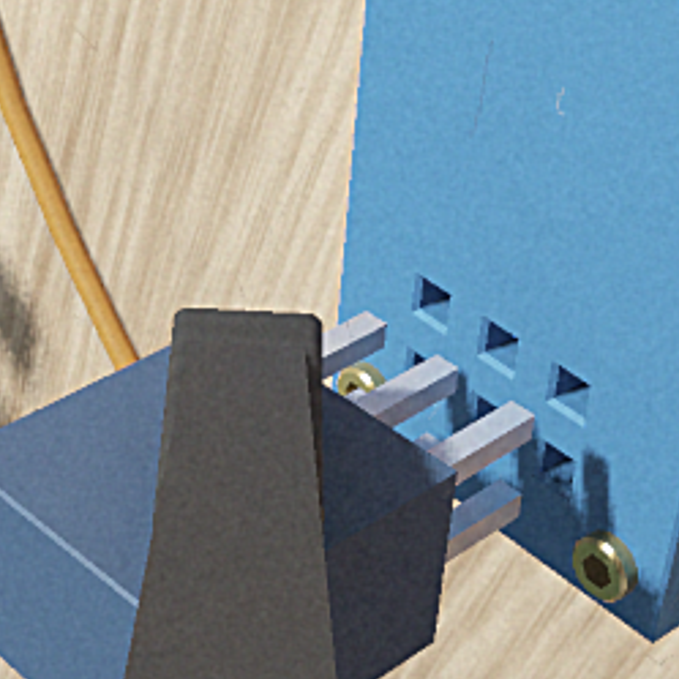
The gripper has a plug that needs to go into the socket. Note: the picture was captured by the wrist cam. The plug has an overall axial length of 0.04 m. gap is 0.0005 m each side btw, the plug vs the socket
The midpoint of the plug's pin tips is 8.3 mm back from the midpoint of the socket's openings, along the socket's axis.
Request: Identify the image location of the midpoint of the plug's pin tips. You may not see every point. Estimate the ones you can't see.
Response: (441, 412)
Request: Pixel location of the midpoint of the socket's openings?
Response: (491, 385)
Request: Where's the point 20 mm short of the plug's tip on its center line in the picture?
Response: (263, 515)
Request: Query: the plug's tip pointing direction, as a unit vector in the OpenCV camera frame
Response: [0.73, -0.38, 0.57]
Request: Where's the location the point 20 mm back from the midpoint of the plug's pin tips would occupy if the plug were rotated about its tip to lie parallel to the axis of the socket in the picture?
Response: (256, 510)
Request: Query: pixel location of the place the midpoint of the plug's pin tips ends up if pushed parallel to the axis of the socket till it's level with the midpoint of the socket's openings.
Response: (510, 375)
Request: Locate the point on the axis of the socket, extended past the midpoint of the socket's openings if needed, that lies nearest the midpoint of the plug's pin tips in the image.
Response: (422, 422)
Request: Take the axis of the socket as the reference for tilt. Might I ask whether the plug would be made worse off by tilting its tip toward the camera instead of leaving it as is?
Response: No
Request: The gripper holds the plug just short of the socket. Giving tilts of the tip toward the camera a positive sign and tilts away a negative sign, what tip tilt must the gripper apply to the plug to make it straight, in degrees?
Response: +2°
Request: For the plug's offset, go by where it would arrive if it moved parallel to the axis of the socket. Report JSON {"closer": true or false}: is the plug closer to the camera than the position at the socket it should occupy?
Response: {"closer": true}
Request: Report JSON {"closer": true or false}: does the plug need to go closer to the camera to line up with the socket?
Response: {"closer": false}
